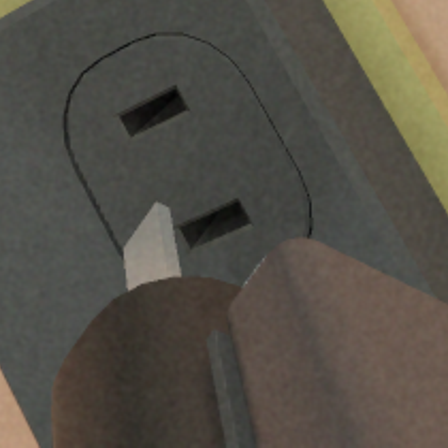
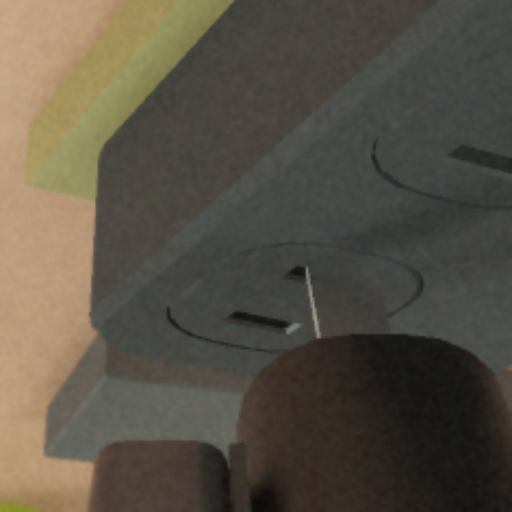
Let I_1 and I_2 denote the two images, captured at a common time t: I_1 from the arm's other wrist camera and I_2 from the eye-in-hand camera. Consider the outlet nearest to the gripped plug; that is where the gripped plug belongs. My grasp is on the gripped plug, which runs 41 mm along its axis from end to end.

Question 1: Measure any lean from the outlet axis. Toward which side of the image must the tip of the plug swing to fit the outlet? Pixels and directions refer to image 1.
Right
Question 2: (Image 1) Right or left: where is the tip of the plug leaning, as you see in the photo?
left
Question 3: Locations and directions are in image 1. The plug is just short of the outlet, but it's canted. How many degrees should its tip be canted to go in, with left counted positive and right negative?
-23°
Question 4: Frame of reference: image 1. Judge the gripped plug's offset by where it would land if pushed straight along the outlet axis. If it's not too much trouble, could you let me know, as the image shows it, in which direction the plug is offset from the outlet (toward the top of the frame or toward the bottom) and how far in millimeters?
Toward the bottom of the frame, 6.3 mm
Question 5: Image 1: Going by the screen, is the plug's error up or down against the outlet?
The error is down on the screen.
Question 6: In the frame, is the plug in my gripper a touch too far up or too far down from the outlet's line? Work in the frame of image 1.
down
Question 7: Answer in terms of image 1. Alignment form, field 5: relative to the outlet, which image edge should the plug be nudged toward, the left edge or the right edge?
Left edge
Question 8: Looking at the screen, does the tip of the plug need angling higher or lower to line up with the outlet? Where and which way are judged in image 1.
Lower
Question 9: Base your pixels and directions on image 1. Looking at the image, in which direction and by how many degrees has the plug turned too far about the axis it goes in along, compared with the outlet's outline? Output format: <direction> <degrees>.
counterclockwise 26
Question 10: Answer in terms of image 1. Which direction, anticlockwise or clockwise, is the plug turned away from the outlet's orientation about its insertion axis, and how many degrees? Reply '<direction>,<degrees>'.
anticlockwise,26
